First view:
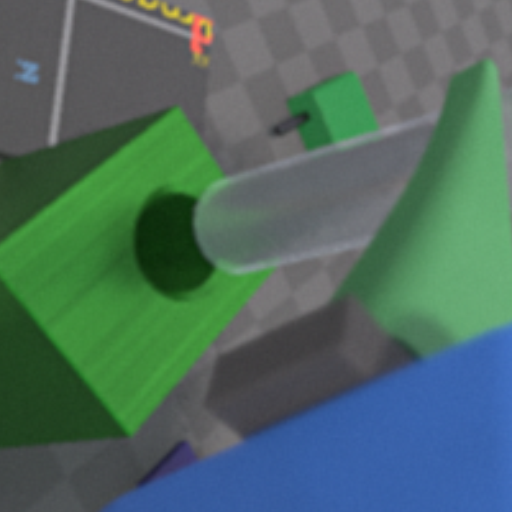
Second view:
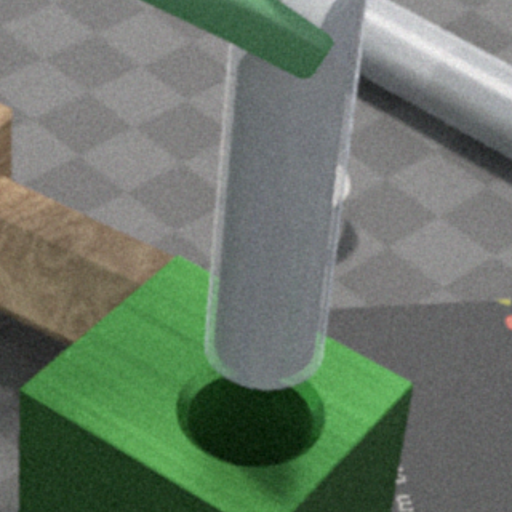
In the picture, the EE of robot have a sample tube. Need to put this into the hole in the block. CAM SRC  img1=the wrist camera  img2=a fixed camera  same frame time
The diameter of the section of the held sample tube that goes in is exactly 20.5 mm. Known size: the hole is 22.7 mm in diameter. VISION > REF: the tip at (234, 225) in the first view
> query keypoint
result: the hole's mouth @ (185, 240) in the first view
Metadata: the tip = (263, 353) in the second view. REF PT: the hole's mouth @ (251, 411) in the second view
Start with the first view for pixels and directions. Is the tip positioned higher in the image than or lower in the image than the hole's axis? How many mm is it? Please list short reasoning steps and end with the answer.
Tip at (234, 225), hole at (185, 240)
Gap along the axis ≈ 14.7 mm
Pushed straight in, it lands at (187, 236)
Its miss has a component of 3.8 px up in the image
Scale that way ≈ 4.53 px/mm
Offset = 3.8 / 4.53 = 0.8 mm
Answer: Higher, 0.8 mm

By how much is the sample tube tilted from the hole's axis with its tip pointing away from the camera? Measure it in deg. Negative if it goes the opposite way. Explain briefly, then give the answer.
If it were straight, the sample tube would be seen about 42° from end-on
It's seen about 39° from end-on
Its tail end leans 42 - 39 = 3° toward the camera, so its tip points away from the camera
Answer: 3
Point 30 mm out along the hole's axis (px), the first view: (284, 218)
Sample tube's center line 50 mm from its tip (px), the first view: (407, 178)
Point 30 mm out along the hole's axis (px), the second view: (264, 287)
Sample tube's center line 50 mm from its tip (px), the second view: (288, 115)
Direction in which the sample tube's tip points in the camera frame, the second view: [-0.09, 0.81, 0.57]
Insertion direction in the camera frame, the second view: [-0.09, 0.77, 0.63]
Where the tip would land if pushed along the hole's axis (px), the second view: (256, 412)
